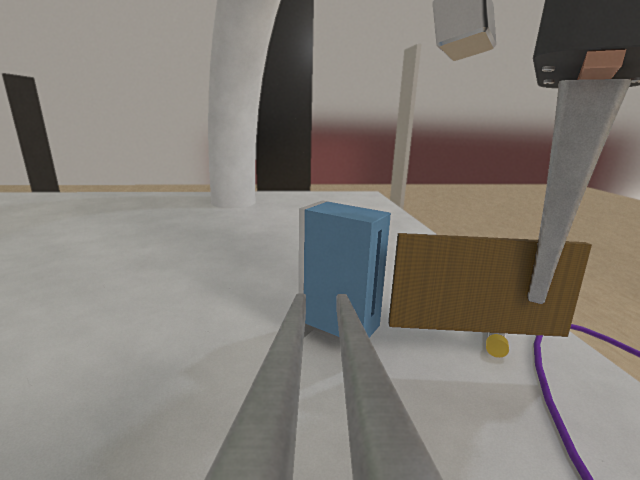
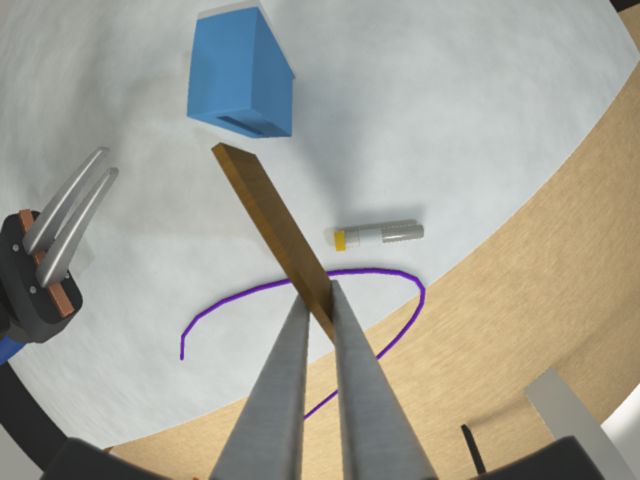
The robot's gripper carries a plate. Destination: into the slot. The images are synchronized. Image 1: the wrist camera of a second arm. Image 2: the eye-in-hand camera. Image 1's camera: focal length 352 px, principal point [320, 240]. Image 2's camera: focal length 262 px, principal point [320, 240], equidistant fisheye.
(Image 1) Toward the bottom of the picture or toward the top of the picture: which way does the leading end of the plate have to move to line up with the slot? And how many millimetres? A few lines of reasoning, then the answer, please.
Leading end at [393, 281], slot at [376, 274]
Gap along the axis ≈ 11.8 mm
Pushed straight in, it lands at [373, 275]
Its miss has a component of 1.4 px toward the bottom of the picture
Scale that way ≈ 1.76 px/mm
Offset = 1.4 / 1.76 = 0.8 mm
Final answer: 0.8 mm up
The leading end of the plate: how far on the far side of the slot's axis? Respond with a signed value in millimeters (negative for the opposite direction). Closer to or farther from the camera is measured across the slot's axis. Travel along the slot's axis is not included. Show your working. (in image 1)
Image 1: leading end at [393, 281], slot at [376, 274]
Image 2: leading end at [237, 151], slot at [245, 127]
Let g be the gap along the axis, d the offset away from image 1's camera, and s the offset downward in image 1
s ≈ 0.8 mm
In image 1 it looks 9.8 mm out along the axis: 0.94 g + 0.34 d = 9.8
In image 2 it looks -3.8 mm across the axis (right is positive): 0.99 d - 0.11 s = -3.8
Solving: g = 11.8 mm, d = -3.7 mm
Final answer: -3.7
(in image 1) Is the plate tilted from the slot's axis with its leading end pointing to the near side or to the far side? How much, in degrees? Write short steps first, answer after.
If it were straight, the plate would be seen about 73° from end-on
It's seen about 101° from end-on
Its back end leans 101 - 73 = 28° to the far side, so its leading end points to the near side
Final answer: 28° to the near side
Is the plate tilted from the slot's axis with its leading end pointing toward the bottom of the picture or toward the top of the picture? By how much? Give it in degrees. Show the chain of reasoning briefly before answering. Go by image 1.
Leading end at [393, 281]
50 mm back along its center line: [485, 286]
If it were straight, that would be at [492, 308]
The difference has a component of 21.2 px toward the top of the picture
At about 1.95 px/mm, that's 21.2 / 1.95 = 10.9 mm
Its back end leans asin(10.9 / 50) = 13° that way, so its leading end points toward the bottom of the picture
Final answer: 13° down
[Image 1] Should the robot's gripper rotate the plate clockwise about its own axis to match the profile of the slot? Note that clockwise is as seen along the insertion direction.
no
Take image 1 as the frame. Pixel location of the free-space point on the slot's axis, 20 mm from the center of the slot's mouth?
[409, 284]
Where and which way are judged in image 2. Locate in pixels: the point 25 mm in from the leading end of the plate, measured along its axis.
[263, 196]
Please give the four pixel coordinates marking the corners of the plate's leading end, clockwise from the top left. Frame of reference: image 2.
[210, 148], [220, 141], [255, 154], [248, 158]
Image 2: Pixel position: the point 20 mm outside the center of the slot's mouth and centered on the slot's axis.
[245, 168]
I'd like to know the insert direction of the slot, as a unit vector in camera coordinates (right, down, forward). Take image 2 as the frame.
[0.01, -0.97, -0.25]
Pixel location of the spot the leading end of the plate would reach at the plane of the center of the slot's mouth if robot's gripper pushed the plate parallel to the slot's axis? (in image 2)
[237, 127]
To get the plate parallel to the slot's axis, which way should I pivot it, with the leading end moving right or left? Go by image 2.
right
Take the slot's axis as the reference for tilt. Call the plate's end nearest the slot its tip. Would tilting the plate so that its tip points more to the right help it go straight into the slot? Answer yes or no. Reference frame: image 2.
yes
